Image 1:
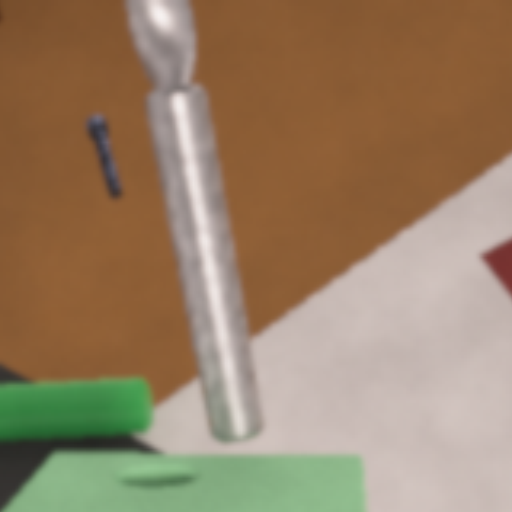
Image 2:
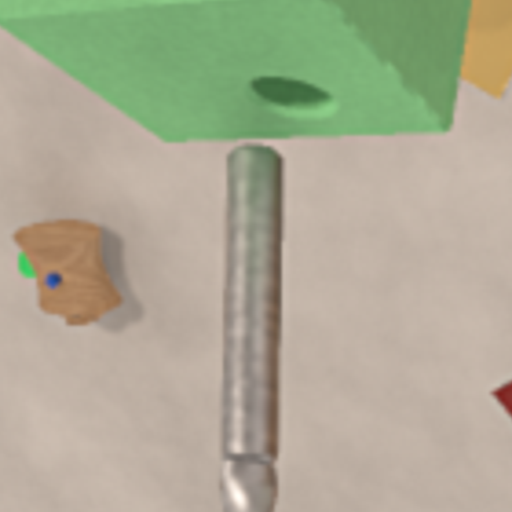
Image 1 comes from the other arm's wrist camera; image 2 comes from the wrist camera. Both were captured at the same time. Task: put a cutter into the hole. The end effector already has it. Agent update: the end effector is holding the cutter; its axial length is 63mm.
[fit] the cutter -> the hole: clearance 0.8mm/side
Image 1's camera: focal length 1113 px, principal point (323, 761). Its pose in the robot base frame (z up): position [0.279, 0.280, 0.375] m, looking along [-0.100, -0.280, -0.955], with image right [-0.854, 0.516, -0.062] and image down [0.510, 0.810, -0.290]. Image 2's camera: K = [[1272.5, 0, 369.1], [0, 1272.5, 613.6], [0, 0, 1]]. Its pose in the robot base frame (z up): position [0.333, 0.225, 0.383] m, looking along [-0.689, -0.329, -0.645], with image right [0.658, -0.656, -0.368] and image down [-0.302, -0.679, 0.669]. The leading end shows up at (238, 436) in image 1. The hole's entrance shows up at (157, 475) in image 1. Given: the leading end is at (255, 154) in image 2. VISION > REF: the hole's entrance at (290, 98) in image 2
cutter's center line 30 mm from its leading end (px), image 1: (168, 63)
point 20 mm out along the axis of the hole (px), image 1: (139, 228)
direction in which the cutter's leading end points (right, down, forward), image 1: [0.15, 0.87, 0.47]
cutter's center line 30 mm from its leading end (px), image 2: (249, 484)
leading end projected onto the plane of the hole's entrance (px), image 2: (258, 132)
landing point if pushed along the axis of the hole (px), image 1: (239, 458)
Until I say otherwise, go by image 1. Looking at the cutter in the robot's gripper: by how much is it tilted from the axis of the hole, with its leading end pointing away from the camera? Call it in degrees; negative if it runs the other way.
-1.9
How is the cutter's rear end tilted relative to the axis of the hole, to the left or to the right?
left
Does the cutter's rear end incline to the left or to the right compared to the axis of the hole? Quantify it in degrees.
left, 8.8 deg
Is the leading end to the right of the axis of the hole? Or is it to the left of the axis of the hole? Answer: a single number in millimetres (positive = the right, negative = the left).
+7.6
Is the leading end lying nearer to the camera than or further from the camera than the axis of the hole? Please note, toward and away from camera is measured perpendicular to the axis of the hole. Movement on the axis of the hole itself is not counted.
further
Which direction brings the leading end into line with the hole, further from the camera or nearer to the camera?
nearer
